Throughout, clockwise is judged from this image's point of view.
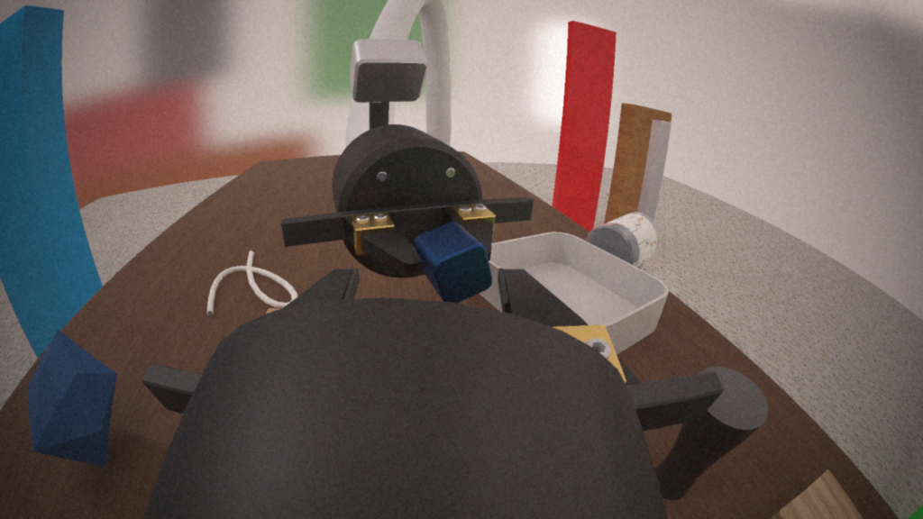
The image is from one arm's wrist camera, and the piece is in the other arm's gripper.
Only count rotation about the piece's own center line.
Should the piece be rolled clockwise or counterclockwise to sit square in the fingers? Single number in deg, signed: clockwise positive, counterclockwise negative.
18
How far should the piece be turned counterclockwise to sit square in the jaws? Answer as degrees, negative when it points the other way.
-18
